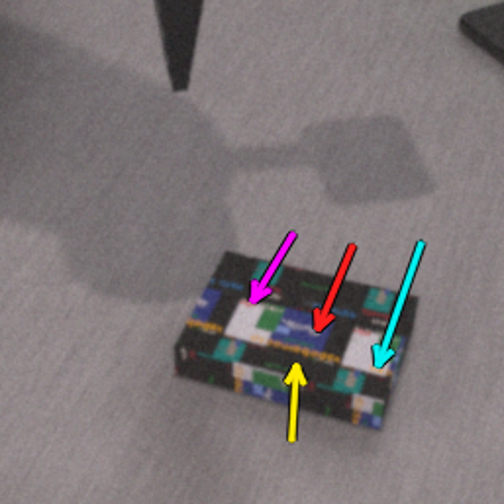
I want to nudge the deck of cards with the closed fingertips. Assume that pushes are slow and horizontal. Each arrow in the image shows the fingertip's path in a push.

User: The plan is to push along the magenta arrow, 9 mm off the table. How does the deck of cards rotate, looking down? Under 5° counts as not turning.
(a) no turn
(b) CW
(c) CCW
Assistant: c
